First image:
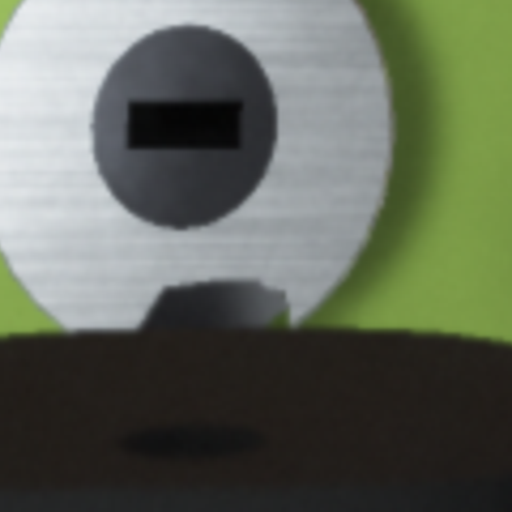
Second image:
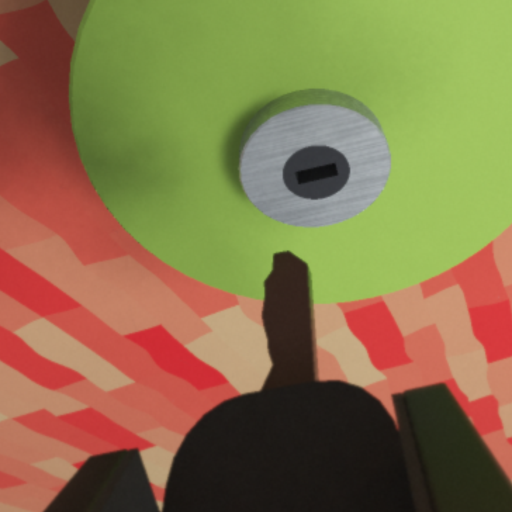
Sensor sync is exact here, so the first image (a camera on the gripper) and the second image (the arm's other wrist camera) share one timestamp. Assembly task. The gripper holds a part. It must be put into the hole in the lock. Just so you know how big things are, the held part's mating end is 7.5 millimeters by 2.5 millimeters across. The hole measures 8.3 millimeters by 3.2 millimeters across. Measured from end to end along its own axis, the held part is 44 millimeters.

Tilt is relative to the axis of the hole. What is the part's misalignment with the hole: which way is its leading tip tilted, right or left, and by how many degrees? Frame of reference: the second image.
Right, 2 degrees

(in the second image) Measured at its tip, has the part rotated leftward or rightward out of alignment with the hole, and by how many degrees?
Rightward, 2°

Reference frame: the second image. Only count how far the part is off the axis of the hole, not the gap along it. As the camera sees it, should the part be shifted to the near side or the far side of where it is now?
the far side

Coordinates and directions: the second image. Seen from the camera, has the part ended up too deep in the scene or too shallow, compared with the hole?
Too shallow

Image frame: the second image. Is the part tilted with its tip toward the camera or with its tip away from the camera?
It's tilted 3° with its tip toward the camera.

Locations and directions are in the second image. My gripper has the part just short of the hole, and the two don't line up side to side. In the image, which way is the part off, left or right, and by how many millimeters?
Left, 7.0 mm

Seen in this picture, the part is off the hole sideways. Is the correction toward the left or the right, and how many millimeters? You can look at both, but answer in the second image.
Toward the right, 7.0 mm

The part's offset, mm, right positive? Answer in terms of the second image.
-7.0 mm
